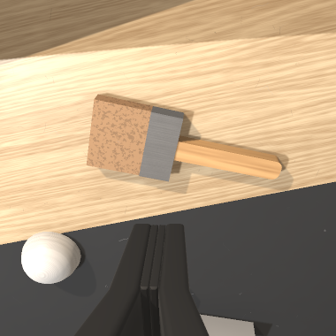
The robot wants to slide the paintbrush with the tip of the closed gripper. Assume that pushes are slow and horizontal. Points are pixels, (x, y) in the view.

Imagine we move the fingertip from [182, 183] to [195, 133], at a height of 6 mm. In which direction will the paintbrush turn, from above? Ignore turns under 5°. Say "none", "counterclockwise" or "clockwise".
counterclockwise
